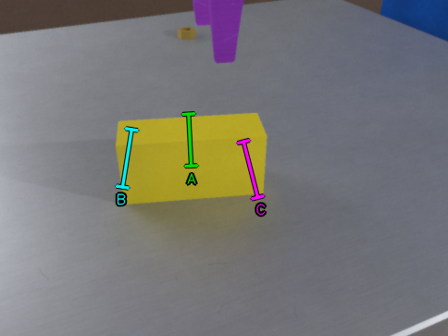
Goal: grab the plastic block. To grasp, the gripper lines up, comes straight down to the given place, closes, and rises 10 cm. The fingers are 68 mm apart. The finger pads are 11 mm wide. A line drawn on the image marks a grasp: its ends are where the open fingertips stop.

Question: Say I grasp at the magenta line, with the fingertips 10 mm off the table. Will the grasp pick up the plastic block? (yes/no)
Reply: yes
